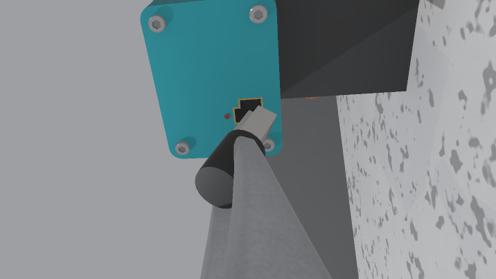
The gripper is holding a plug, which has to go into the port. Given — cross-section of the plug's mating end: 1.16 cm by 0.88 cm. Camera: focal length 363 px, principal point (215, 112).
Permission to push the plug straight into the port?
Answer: Not yet. Tilt the plug's tail end 20 degrees right, pivoting on its tip. Roll it 24 degrees counterclockwise, as seen from its tail end. Move the plug 3.6 mm left and 2.6 mm farther from the camera. Then guide it straight in.
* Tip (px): (262, 123)
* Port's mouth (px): (251, 114)
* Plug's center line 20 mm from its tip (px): (237, 158)
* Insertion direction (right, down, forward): [0.10, -0.49, 0.86]
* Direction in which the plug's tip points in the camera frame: [0.44, -0.48, 0.76]
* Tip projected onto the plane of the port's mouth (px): (261, 108)
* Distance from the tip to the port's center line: 4.4 mm
